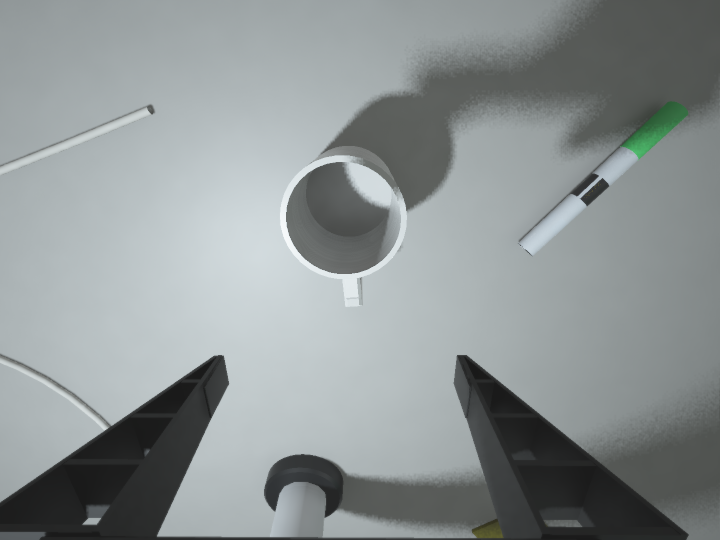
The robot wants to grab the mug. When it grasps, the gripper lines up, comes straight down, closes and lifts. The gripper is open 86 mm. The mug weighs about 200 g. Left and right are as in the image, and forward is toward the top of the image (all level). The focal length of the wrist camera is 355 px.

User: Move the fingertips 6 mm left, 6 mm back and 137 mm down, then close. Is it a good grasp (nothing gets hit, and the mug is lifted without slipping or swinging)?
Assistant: Yes.

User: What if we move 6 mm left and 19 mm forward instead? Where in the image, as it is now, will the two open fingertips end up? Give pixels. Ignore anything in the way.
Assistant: (202, 327) and (443, 326)

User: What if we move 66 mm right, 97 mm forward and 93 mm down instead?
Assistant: (391, 98) and (560, 96)

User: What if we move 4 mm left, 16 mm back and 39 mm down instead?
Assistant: (251, 346) and (425, 345)

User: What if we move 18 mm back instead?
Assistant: (233, 405) and (450, 406)

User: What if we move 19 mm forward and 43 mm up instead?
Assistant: (152, 420) and (505, 421)

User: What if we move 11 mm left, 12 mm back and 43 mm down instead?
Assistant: (238, 333) and (409, 333)

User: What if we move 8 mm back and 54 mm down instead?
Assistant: (265, 315) and (429, 315)

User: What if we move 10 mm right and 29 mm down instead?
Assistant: (270, 328) and (460, 327)
